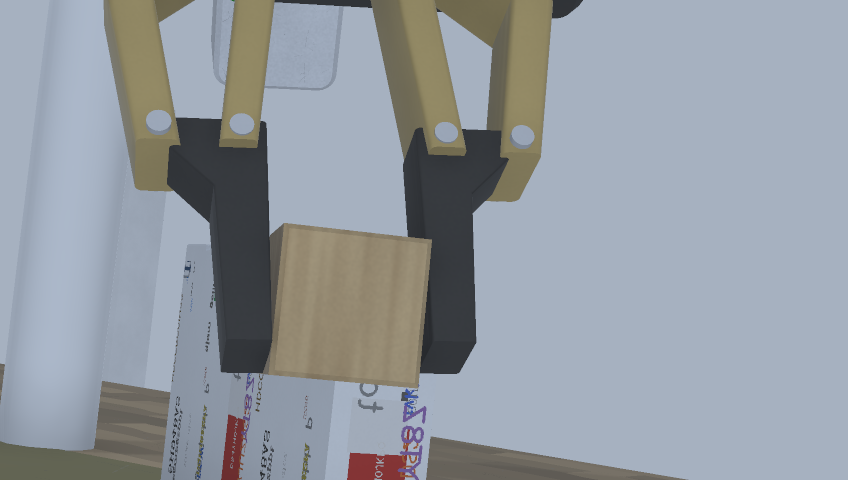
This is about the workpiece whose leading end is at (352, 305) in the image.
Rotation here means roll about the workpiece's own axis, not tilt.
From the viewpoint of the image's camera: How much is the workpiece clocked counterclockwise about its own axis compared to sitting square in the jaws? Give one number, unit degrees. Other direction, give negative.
-5
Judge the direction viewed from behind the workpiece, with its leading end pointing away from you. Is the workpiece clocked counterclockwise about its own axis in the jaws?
yes
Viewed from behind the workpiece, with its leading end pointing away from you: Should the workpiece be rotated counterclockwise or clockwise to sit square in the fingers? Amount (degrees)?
5° clockwise
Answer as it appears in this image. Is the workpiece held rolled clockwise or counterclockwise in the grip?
clockwise
